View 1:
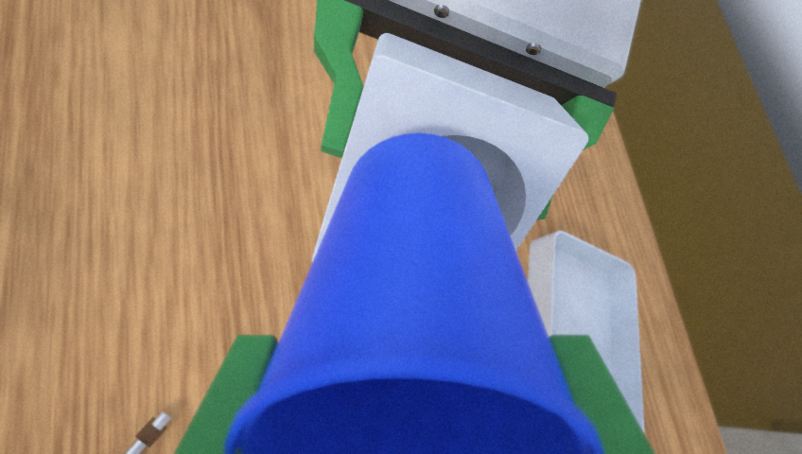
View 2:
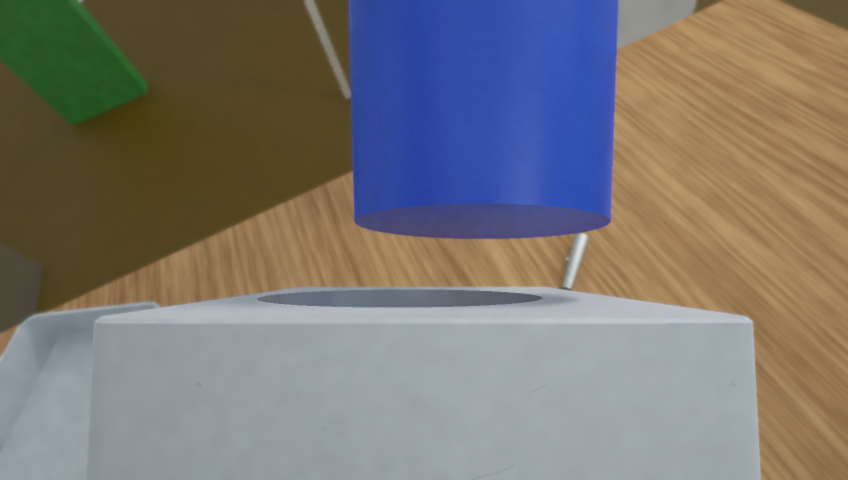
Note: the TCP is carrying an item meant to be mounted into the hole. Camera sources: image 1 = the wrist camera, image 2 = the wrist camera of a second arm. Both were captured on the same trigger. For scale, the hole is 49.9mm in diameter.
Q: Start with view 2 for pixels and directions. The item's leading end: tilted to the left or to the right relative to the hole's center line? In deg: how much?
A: Left, 1°
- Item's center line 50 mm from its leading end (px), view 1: [414, 339]
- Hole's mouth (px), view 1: [449, 206]
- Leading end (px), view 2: [477, 226]
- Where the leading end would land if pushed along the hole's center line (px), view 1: [417, 180]
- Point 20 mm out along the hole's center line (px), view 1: [454, 243]
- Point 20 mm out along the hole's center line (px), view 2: [402, 187]
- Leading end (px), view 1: [417, 200]
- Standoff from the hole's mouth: 12.3 mm
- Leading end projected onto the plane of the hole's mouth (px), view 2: [478, 297]
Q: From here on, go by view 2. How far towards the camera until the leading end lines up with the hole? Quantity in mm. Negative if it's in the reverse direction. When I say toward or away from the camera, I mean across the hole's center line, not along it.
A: -4.9
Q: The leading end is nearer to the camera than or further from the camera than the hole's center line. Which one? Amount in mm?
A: Nearer, 4.9 mm
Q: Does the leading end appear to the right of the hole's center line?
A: Yes
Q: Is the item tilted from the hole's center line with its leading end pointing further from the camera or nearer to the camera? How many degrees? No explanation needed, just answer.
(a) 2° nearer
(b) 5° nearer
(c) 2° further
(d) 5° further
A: a
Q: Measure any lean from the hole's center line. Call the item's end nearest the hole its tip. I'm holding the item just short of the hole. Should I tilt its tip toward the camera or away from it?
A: Away from the camera.
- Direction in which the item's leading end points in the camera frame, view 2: [-0.02, 0.99, -0.10]
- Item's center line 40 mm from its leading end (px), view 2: [479, 9]
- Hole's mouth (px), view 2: [402, 295]
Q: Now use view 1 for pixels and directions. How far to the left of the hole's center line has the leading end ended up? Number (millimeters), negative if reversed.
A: 9.5
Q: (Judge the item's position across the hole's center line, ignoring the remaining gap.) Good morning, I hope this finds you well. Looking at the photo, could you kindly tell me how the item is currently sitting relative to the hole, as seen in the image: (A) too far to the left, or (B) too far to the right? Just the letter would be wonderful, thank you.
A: A
